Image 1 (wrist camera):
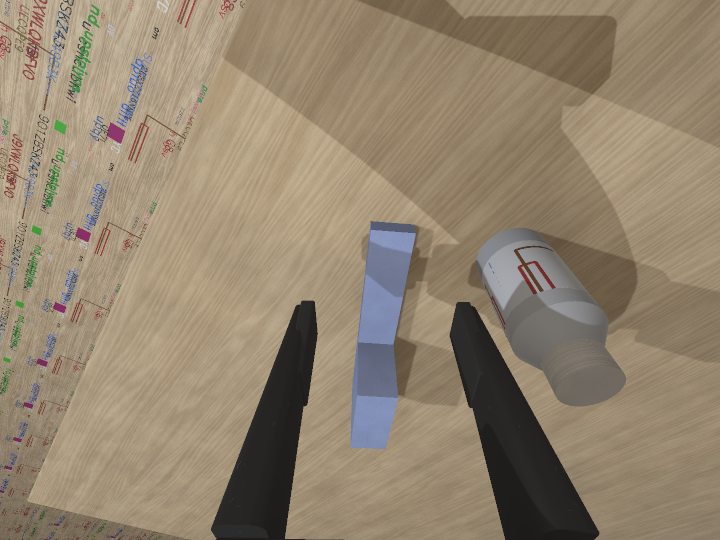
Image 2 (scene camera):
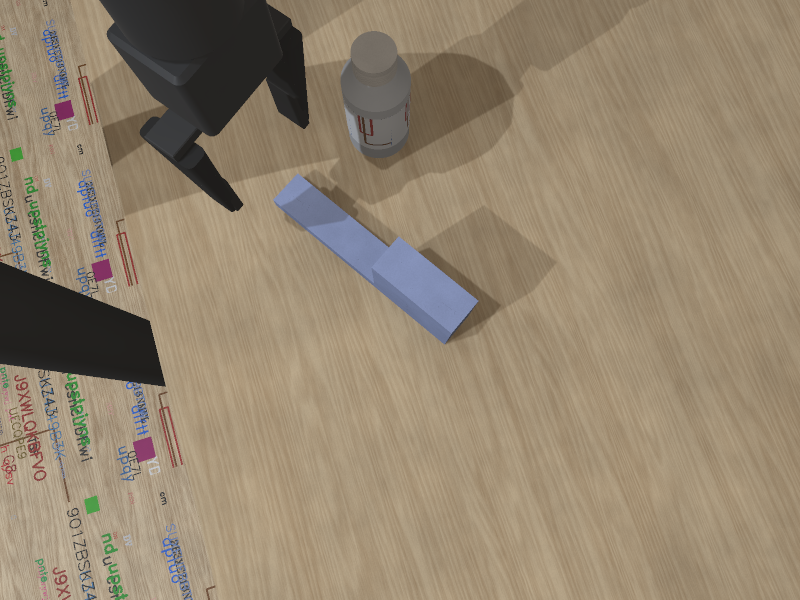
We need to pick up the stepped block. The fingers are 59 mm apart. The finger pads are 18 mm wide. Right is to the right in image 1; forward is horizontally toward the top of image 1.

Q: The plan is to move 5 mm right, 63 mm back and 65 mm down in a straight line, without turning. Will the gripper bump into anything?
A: No.
